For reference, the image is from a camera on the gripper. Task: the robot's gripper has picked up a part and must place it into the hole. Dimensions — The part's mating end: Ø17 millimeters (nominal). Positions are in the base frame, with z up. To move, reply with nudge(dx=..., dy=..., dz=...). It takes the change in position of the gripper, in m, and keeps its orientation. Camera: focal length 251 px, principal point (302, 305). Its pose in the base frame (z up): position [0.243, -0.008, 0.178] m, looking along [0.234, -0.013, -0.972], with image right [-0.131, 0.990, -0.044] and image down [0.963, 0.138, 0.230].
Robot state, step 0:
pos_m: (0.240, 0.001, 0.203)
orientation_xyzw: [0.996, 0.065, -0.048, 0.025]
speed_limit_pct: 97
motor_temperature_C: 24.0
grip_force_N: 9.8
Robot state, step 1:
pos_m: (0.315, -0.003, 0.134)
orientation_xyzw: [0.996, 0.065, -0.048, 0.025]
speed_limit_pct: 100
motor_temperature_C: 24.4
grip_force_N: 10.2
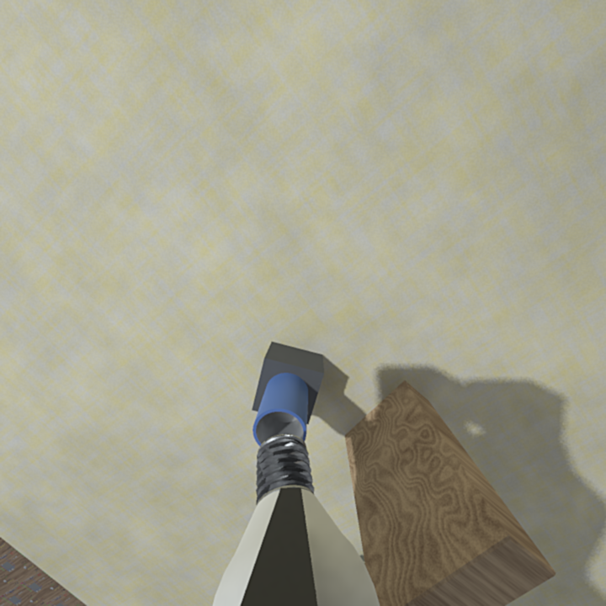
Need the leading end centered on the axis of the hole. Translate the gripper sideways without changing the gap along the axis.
nudge(dx=0.003, dy=-0.002, dz=0.000)
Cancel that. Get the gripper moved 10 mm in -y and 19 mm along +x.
nudge(dx=0.019, dy=-0.010, dz=0.000)
